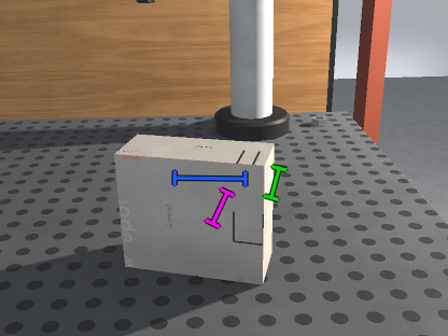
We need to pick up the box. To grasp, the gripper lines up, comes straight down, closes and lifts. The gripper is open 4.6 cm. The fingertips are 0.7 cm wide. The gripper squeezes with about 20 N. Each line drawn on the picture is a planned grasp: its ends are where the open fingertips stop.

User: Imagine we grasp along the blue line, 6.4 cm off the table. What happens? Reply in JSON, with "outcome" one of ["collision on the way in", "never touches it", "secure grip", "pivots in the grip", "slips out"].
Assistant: {"outcome": "collision on the way in"}
